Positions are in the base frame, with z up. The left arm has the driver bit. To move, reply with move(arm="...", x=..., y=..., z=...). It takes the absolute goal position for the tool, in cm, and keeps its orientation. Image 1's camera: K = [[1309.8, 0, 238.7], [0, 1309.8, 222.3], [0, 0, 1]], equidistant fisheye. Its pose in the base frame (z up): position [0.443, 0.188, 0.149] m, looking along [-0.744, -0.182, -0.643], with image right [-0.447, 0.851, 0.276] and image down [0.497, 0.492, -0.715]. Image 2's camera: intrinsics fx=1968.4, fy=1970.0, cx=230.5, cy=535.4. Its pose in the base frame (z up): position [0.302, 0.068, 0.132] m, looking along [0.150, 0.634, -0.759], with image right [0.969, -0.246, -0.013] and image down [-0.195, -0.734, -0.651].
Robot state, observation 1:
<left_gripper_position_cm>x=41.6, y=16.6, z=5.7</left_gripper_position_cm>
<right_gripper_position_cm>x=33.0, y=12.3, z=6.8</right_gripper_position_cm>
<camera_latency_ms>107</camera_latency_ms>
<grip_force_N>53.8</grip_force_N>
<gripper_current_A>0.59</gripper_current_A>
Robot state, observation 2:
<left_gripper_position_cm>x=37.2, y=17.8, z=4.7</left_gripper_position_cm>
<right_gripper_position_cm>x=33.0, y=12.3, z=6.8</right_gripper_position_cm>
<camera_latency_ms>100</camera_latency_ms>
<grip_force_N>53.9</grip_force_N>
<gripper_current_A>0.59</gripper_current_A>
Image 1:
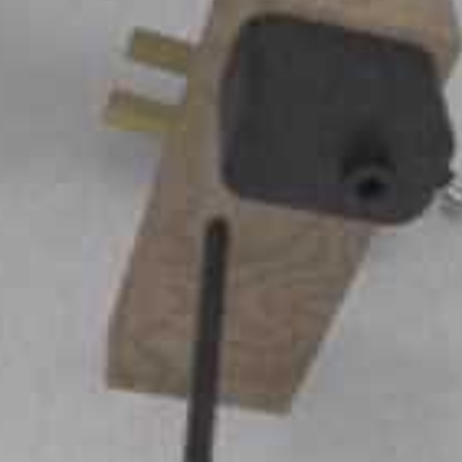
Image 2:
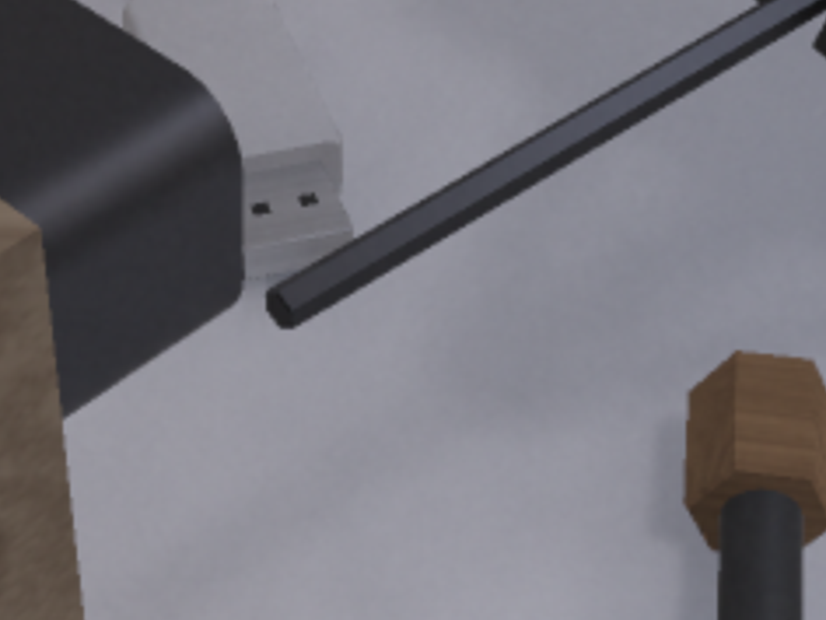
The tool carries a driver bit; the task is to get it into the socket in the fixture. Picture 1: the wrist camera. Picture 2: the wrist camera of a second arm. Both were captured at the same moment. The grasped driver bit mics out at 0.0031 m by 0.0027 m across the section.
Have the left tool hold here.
move(arm="left", x=37.2, y=17.8, z=4.7)
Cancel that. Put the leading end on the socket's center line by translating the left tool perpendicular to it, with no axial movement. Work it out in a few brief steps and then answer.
Now at x=37.2, y=17.8, z=4.7
Move by x=-0.8, y=1.4, z=1.0
x: 37.2 - 0.8 = 36.4
y: 17.8 + 1.4 = 19.2
z: 4.7 + 1.0 = 5.7
Answer: move(arm="left", x=36.4, y=19.2, z=5.7)
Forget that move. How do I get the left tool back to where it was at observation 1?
move(arm="left", x=41.6, y=16.6, z=5.7)
